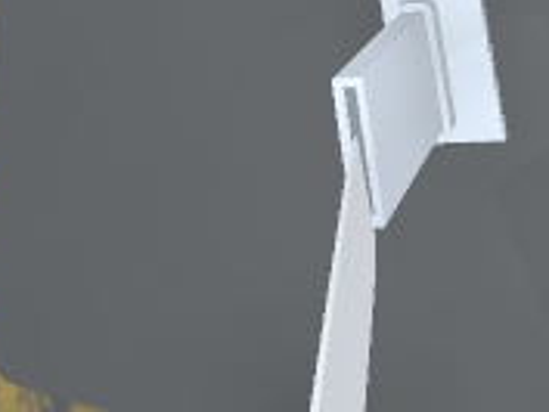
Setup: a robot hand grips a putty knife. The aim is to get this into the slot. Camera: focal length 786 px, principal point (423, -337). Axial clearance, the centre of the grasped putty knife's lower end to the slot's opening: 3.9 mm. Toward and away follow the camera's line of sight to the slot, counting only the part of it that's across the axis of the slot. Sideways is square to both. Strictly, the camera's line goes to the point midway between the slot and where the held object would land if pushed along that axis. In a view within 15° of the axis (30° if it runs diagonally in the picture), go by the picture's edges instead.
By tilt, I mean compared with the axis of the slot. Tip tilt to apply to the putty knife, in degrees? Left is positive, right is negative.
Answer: -18°

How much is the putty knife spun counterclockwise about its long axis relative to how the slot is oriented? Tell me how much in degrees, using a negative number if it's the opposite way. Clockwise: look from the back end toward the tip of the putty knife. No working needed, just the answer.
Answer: -1

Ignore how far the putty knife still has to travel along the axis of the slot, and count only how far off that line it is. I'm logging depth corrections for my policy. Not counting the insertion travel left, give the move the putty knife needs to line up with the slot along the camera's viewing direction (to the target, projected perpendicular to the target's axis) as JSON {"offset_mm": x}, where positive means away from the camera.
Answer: {"offset_mm": -1.6}

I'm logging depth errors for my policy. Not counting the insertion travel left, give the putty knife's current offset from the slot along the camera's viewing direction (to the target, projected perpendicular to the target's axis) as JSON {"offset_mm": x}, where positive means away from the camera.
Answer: {"offset_mm": 1.6}
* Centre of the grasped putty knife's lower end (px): (365, 188)
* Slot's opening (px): (357, 151)
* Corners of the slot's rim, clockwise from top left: (342, 89), (354, 88), (373, 216), (361, 216)
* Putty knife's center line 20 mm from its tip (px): (356, 268)
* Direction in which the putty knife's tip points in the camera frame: [0.00, 0.00, 1.00]
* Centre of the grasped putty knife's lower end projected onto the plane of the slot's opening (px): (372, 177)
